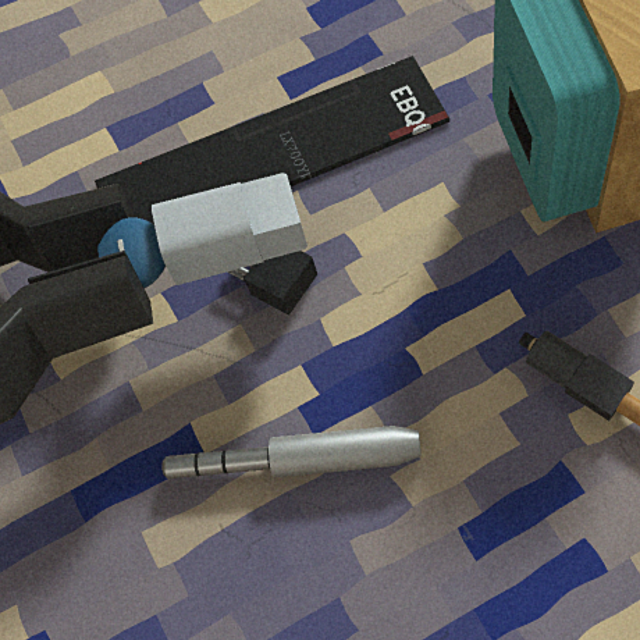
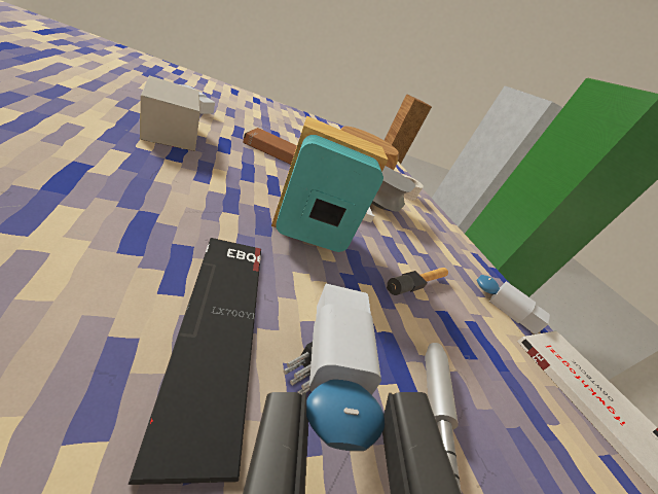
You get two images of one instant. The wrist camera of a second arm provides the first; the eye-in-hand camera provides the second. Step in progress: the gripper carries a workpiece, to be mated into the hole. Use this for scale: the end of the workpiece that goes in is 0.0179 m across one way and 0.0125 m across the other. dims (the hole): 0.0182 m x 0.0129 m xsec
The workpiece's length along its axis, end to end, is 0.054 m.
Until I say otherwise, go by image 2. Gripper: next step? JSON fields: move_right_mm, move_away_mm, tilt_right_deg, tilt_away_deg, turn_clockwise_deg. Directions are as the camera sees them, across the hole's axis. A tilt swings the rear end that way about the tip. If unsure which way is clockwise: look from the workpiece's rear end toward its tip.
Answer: {"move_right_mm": -6.4, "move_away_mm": -2.6, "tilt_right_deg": 1, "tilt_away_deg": 1, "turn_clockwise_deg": 5}
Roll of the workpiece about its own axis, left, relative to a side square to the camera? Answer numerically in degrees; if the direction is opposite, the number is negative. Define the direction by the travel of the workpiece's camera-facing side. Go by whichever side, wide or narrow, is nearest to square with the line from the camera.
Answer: -20
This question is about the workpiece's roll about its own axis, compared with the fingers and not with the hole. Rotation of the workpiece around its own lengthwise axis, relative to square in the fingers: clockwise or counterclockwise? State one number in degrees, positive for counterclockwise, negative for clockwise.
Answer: -17
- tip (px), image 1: [297, 210]
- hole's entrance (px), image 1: [519, 125]
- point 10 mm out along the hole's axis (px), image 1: [487, 134]
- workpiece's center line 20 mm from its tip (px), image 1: [226, 229]
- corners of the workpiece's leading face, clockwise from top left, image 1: [286, 174], [294, 199], [307, 246], [300, 222]
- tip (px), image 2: [341, 298]
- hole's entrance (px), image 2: [327, 213]
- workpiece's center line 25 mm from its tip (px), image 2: [343, 350]
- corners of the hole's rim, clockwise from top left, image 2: [316, 198], [345, 209], [337, 226], [309, 216]
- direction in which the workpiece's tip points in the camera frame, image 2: [0.01, -0.56, 0.83]
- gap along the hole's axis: 6.86 cm
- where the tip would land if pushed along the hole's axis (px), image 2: [338, 216]
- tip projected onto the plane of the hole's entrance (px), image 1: [527, 144]
